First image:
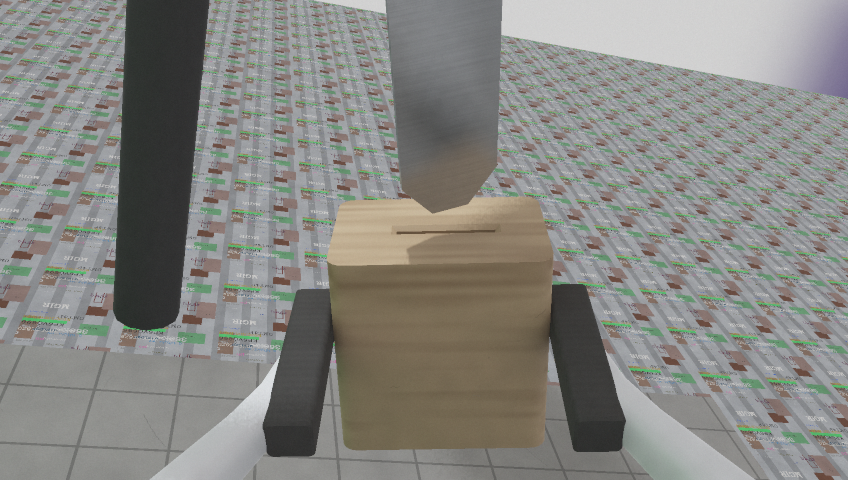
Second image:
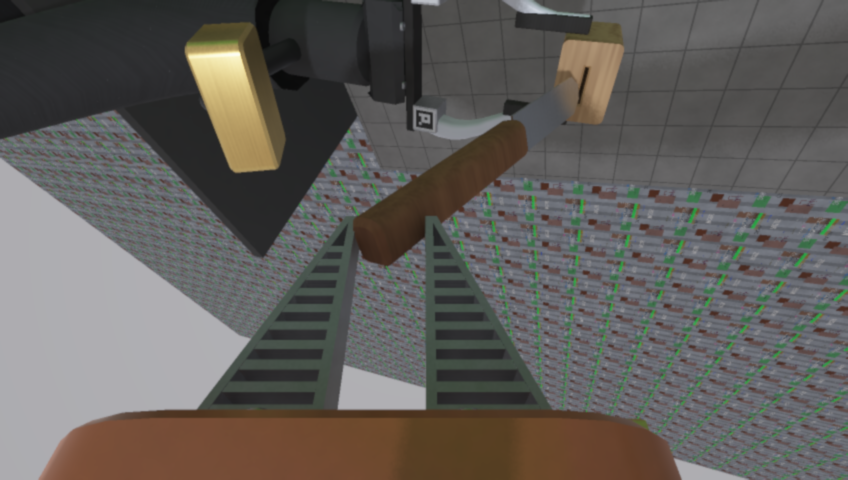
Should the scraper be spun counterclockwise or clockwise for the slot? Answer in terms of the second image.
Clockwise
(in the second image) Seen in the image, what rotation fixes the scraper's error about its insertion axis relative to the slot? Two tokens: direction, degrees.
clockwise 19
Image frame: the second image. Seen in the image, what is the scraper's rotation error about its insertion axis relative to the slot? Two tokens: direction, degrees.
anticlockwise 19
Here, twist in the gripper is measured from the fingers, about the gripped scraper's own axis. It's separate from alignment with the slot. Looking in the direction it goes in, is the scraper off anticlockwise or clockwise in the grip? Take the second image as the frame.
anticlockwise
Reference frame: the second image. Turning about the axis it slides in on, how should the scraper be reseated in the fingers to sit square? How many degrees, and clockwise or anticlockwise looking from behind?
18 degrees clockwise
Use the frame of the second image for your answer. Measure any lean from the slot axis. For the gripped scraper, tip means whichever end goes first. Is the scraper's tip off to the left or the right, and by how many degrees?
The right, 19°
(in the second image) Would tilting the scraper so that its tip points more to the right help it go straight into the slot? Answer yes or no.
no
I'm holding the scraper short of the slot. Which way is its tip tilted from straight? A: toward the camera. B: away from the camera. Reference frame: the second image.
B
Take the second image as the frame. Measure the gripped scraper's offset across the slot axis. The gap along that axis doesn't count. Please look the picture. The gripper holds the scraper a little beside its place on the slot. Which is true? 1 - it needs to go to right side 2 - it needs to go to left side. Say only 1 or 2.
1
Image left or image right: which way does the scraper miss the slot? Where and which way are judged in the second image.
Image left
